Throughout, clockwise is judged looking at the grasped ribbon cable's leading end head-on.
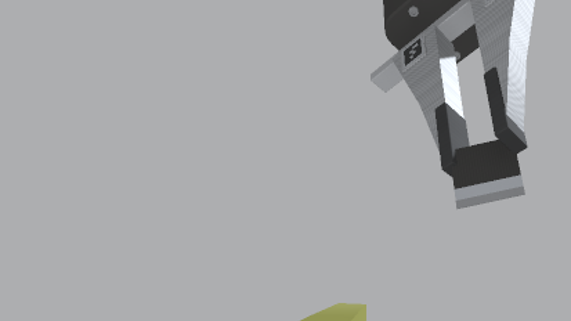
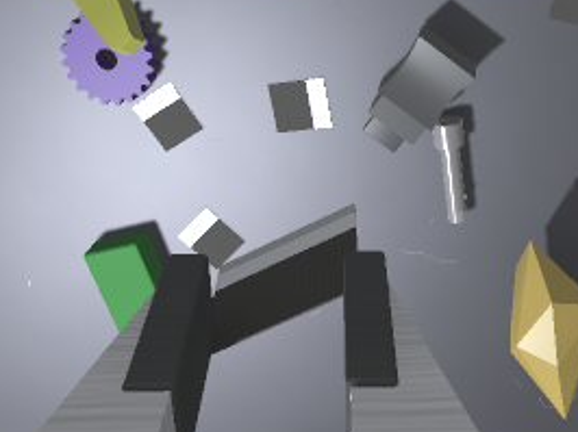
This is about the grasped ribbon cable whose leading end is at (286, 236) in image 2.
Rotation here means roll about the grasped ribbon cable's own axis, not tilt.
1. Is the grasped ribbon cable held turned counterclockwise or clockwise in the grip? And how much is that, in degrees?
clockwise, 26°
